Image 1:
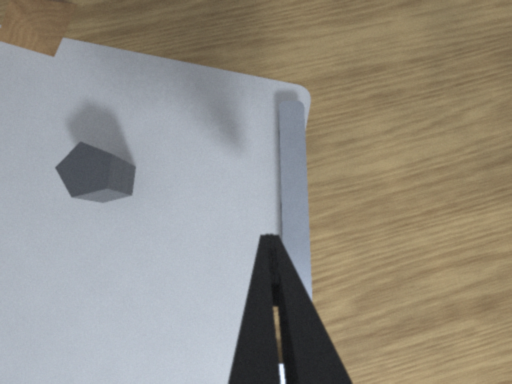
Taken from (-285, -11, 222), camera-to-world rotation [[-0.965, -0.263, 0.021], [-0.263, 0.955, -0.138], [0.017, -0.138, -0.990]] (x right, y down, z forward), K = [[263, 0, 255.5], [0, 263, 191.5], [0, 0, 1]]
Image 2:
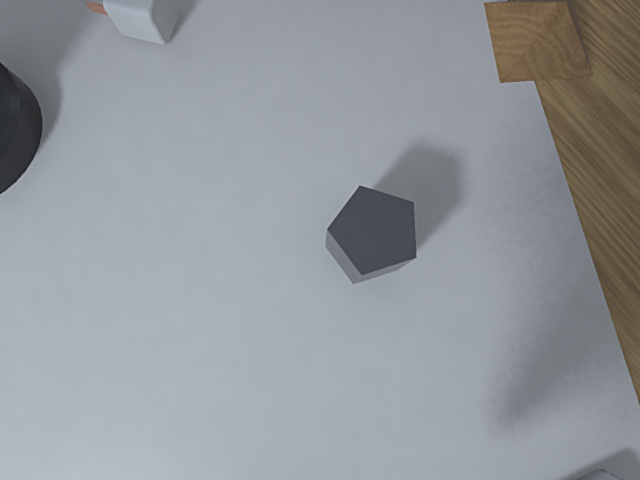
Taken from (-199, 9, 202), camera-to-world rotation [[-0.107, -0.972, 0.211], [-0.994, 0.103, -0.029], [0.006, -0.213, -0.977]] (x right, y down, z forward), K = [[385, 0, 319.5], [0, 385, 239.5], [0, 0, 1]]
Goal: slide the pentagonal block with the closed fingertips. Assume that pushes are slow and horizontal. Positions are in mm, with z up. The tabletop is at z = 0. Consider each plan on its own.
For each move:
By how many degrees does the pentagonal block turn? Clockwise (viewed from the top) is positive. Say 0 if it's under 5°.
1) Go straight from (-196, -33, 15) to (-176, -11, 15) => 30
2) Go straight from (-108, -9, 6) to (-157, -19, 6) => 0
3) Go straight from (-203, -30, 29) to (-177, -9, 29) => 22
